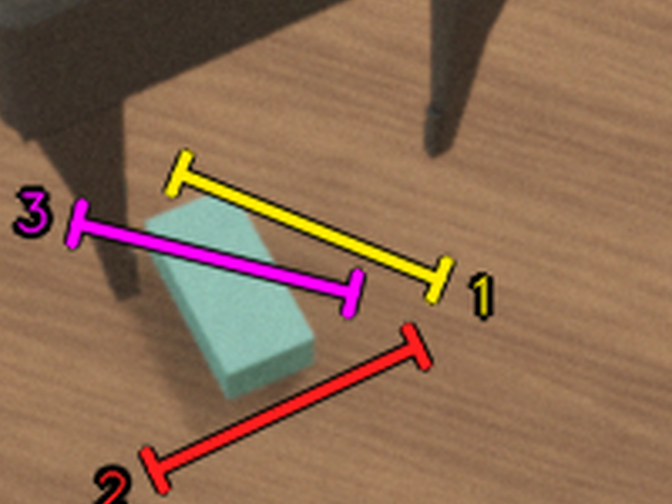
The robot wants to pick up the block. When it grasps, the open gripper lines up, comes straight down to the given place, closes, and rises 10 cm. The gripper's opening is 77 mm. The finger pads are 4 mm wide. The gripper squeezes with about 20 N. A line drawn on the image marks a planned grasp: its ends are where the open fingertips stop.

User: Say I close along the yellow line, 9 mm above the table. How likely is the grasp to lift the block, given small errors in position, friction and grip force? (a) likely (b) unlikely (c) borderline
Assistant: b
